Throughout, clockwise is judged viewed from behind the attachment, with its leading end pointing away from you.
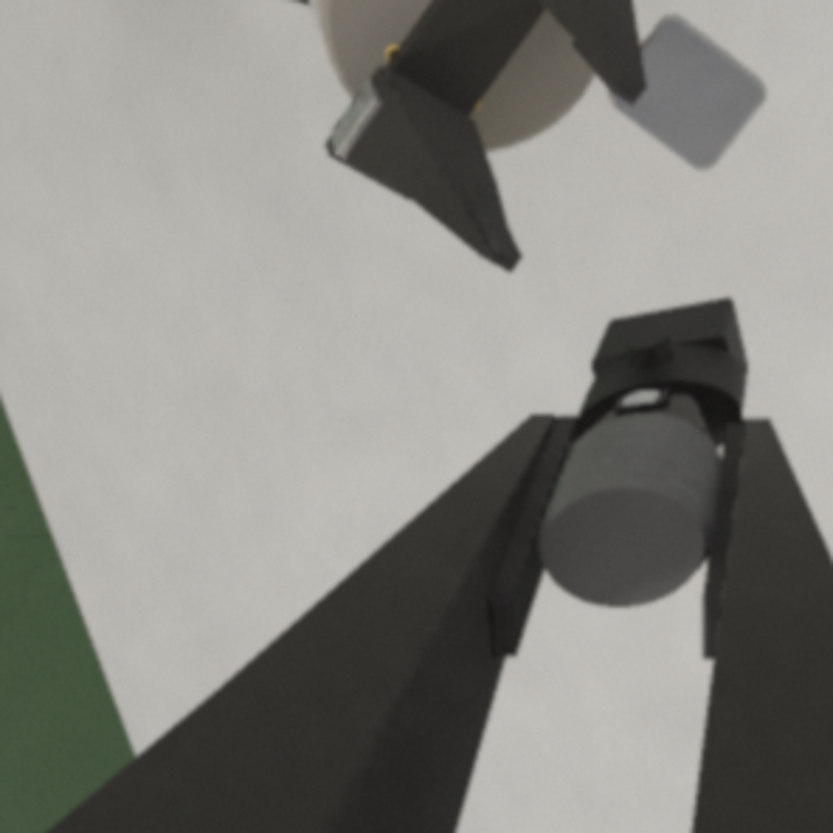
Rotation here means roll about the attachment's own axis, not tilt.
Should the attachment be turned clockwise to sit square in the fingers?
Yes
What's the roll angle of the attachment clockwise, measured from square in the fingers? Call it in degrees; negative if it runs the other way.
-13
